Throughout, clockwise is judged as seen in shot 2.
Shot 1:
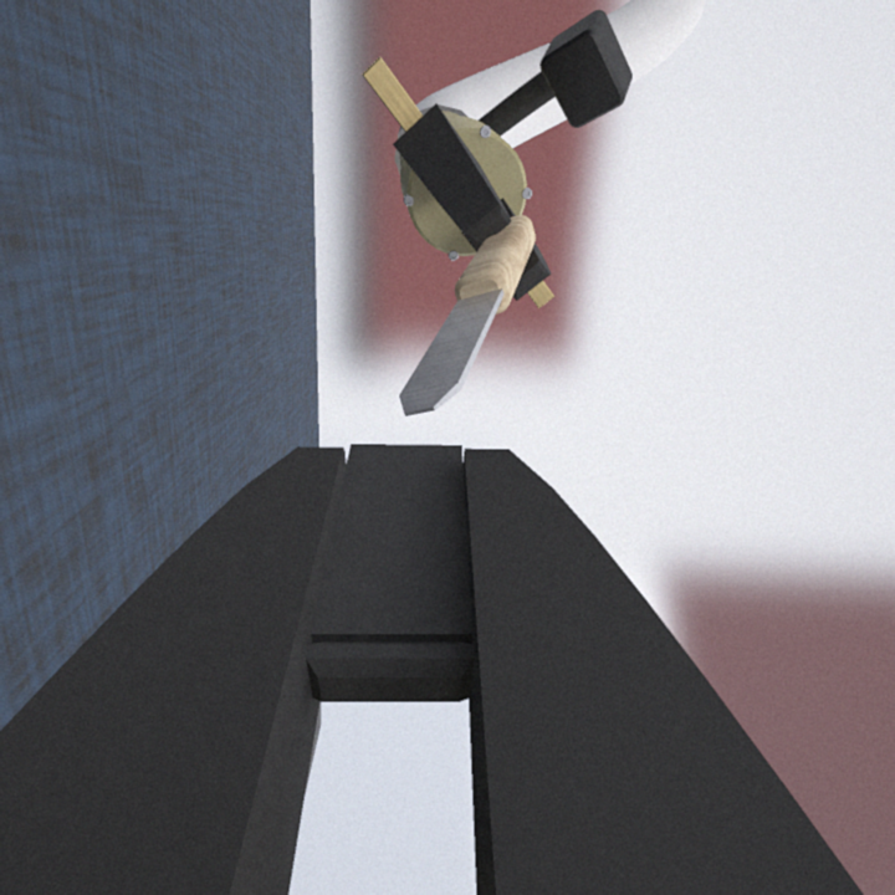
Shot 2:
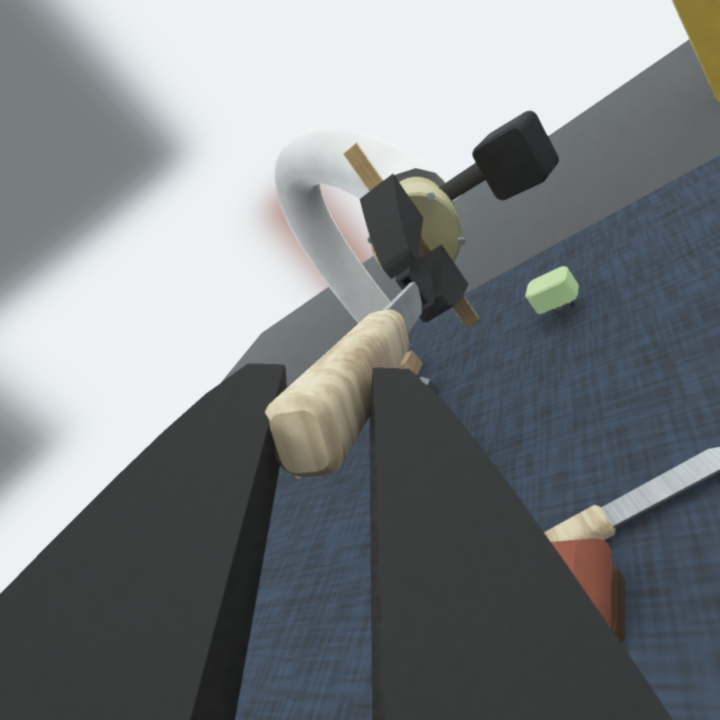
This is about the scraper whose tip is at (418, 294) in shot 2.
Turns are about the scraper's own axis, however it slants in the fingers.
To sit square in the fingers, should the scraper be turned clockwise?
Yes
